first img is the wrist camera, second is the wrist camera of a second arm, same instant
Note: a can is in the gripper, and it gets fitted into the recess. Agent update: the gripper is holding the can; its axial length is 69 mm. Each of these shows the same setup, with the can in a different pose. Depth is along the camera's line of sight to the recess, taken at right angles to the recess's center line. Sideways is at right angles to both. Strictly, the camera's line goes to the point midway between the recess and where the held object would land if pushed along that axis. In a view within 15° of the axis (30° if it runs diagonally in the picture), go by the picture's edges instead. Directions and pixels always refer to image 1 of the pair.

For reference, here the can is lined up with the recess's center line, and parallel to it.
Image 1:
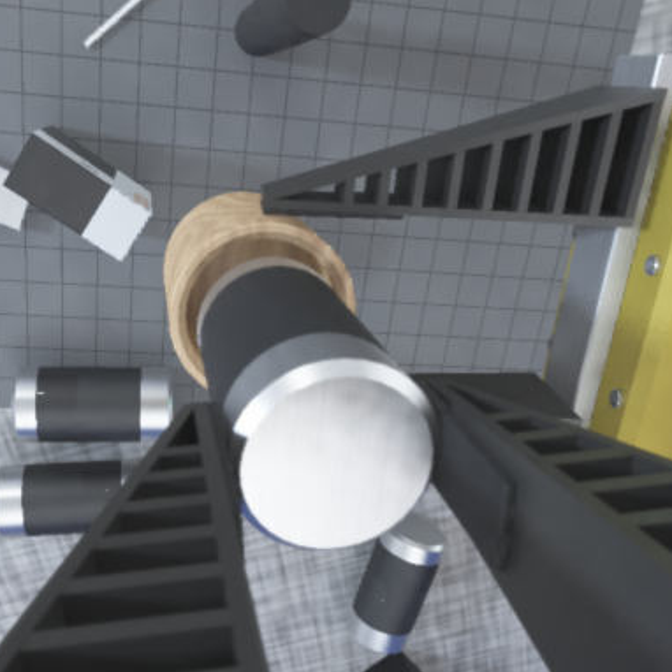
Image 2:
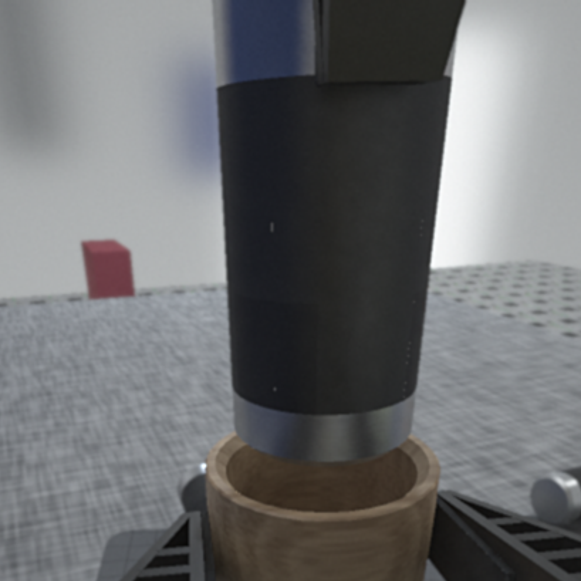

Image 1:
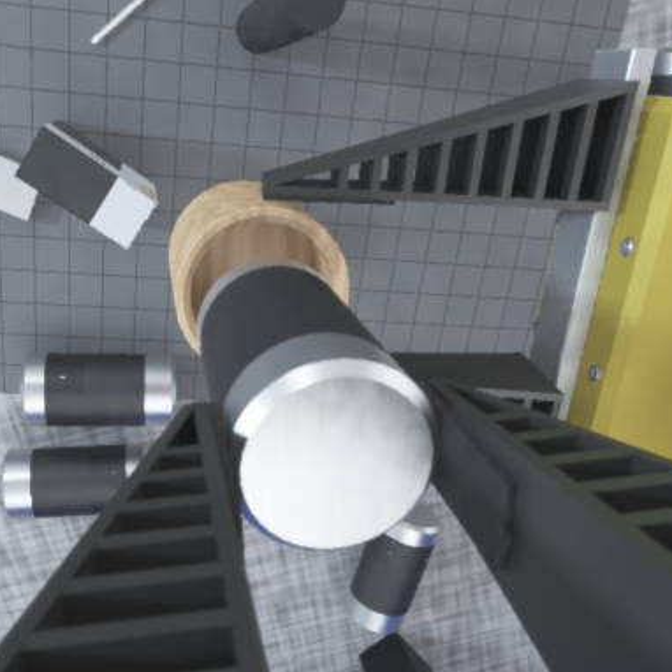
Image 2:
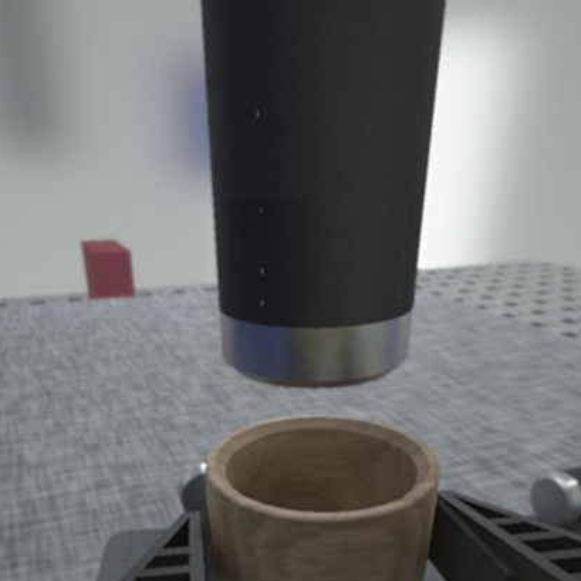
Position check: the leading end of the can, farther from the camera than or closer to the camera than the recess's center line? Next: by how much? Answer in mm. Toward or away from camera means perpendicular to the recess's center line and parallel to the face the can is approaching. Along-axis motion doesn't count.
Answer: Farther, 0.3 mm
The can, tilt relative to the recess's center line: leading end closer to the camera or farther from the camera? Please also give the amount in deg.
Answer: 0°
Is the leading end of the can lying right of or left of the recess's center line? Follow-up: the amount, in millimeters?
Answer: Left, 2.4 mm
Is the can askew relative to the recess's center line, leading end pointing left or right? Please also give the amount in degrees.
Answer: 0°
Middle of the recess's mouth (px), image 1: (264, 297)
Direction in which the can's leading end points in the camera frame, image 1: [-0.11, -0.41, 0.90]
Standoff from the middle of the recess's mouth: 19.2 mm
